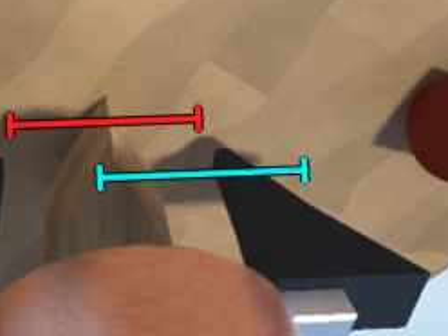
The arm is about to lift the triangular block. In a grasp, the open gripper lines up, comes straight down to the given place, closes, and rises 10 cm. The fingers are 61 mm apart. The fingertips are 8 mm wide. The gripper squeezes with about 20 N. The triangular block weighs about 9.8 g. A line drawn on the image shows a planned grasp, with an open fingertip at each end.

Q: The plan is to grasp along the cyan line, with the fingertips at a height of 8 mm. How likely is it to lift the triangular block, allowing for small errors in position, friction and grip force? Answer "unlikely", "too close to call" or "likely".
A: unlikely
